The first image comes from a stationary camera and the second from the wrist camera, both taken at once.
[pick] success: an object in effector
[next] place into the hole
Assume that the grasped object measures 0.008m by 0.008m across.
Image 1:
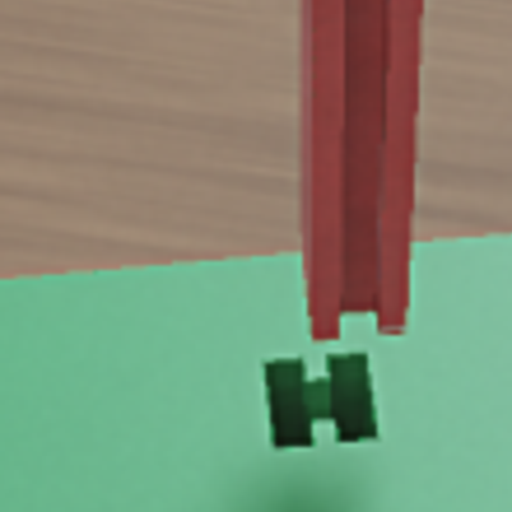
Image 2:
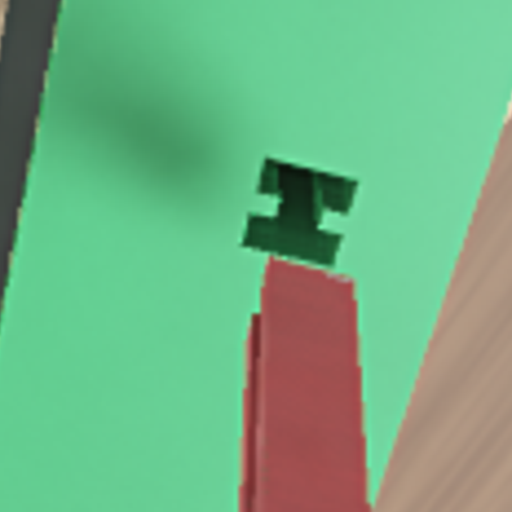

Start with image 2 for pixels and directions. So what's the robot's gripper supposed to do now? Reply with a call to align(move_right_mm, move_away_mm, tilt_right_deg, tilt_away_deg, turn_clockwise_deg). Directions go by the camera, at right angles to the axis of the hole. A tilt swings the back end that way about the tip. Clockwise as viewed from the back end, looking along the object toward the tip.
align(0.8, -2.7, 2, 1, 0)
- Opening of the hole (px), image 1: (320, 399)
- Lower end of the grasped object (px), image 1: (353, 301)
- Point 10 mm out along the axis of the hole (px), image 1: (320, 333)
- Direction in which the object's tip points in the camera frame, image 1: [-0.04, 0.60, 0.80]
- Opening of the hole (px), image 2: (299, 214)
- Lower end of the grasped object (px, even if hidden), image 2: (300, 304)
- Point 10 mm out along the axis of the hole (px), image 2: (304, 258)
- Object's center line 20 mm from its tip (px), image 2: (300, 408)
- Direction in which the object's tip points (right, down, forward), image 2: [-0.01, -0.59, 0.81]
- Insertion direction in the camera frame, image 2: [-0.06, -0.60, 0.80]
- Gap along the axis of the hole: 13.8 mm
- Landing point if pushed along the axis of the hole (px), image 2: (293, 241)
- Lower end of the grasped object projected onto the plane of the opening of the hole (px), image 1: (352, 394)
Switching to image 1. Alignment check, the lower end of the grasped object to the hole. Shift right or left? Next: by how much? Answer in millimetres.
2.8 mm left
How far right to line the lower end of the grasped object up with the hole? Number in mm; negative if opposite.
-2.8
